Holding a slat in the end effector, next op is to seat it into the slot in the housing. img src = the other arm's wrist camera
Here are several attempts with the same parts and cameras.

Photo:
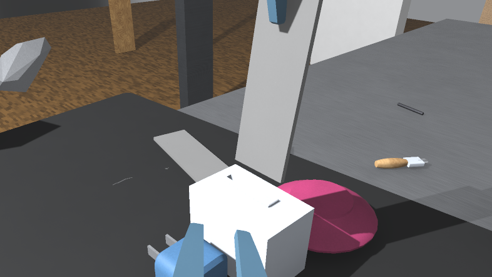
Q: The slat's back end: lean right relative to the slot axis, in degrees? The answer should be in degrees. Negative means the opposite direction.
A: 6

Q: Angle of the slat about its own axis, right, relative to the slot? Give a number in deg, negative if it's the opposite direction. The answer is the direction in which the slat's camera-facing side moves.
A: 2

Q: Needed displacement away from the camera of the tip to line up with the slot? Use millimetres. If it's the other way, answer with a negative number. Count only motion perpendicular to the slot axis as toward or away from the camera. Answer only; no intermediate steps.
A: 4.9

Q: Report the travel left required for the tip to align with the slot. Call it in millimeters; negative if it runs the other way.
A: 4.7

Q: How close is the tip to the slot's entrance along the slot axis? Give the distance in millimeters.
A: 14.4 mm

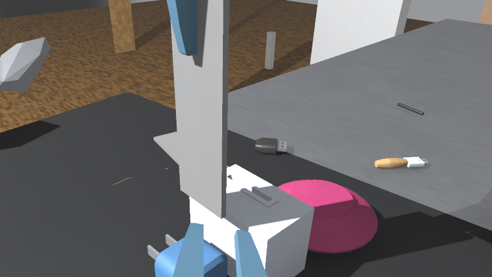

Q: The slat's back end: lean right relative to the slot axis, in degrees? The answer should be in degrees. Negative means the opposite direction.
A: 0

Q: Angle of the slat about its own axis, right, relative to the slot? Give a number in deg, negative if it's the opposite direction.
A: 0

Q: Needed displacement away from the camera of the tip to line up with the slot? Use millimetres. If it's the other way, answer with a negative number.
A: 23.4

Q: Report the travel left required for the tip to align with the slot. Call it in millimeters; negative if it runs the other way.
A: -24.2

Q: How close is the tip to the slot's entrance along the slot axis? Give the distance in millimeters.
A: 6.2 mm

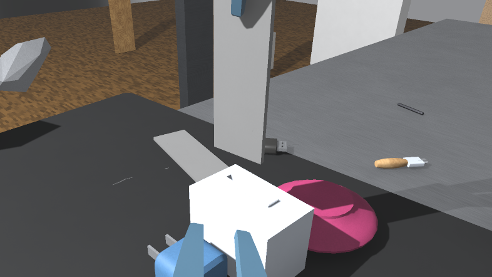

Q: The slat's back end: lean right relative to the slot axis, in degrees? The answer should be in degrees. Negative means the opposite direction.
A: 0

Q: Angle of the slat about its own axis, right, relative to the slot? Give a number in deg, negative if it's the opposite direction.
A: 10

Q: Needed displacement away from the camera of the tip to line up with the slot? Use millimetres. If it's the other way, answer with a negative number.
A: -7.8

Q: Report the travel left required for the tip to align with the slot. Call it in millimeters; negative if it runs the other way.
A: -6.7

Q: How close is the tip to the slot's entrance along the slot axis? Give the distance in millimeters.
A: 16.3 mm

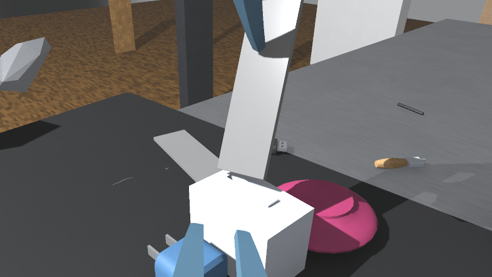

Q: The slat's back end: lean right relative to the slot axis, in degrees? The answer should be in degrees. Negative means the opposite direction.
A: 9

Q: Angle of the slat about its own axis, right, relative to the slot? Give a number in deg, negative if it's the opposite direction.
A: 8

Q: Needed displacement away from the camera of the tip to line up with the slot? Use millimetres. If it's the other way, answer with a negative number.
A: -4.7

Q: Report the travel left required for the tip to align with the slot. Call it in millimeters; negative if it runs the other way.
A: -4.9

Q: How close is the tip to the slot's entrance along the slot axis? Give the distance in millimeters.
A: 5.4 mm

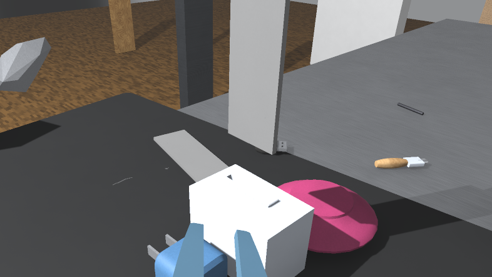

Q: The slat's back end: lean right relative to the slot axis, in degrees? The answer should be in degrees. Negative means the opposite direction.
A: 0

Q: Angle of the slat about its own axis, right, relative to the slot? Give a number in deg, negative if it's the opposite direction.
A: 0

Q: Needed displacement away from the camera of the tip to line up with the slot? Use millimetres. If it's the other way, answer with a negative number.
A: 0.0

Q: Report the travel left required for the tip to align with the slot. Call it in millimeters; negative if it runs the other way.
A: 0.0

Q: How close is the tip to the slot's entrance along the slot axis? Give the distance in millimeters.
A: 27.9 mm

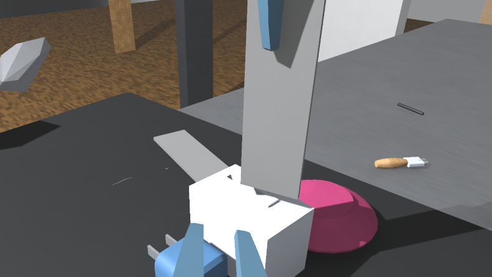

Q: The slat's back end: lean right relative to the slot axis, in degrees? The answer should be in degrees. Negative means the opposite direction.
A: 0

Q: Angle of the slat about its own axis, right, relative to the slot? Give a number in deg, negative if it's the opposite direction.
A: 21

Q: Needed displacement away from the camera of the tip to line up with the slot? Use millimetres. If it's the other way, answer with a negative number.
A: 9.6

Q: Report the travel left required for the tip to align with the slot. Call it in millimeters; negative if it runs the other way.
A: 11.1

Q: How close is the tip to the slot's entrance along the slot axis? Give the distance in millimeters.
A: 5.5 mm
